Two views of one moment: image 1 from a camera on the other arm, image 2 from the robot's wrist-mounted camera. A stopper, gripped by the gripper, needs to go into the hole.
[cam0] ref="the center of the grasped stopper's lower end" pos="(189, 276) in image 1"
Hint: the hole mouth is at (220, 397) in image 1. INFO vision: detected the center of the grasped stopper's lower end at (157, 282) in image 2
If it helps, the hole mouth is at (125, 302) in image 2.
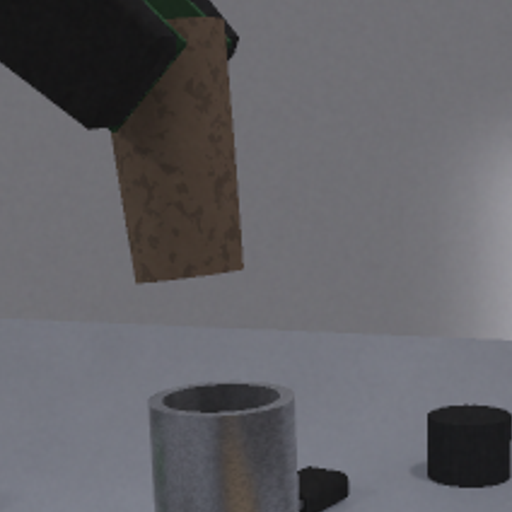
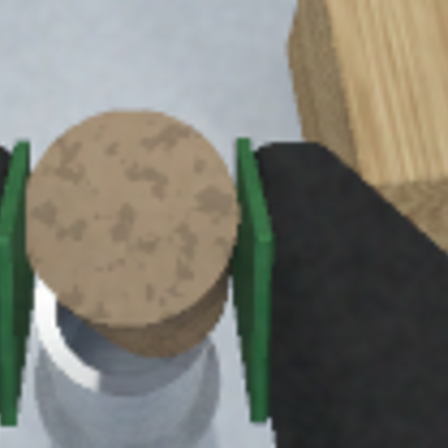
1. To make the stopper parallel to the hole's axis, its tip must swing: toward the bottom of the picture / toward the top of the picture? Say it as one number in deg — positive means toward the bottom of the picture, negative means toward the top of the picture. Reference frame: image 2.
6
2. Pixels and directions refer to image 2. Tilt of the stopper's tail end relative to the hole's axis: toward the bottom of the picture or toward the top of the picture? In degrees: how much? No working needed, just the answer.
Down, 6 deg
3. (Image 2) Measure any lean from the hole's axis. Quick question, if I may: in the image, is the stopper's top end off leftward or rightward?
It is off 5° leftward.
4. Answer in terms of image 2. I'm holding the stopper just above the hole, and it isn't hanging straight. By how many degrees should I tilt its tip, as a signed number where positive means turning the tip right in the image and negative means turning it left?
-5°
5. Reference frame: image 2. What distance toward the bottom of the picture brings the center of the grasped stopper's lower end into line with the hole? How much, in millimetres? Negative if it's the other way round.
-2.8
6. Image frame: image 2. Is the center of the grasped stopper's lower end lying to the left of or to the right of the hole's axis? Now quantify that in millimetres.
Right, 3.7 mm
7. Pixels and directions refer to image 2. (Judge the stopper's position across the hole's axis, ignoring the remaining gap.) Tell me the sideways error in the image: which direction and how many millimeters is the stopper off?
Right, 3.7 mm
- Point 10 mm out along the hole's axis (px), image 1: (217, 335)
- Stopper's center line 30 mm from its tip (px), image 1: (165, 74)
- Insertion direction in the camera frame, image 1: [0.07, 0.96, 0.26]
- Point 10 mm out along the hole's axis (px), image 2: (125, 281)
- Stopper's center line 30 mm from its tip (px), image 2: (135, 228)
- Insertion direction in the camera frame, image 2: [-0.02, 0.50, 0.87]
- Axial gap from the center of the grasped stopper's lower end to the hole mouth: 19.9 mm
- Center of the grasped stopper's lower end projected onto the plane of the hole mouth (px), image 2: (154, 324)
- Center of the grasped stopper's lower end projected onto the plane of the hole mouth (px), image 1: (196, 402)
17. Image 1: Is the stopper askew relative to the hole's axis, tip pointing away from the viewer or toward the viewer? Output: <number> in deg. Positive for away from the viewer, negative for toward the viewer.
-6
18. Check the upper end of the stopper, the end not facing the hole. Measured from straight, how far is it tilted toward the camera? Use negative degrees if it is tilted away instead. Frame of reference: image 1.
-6°
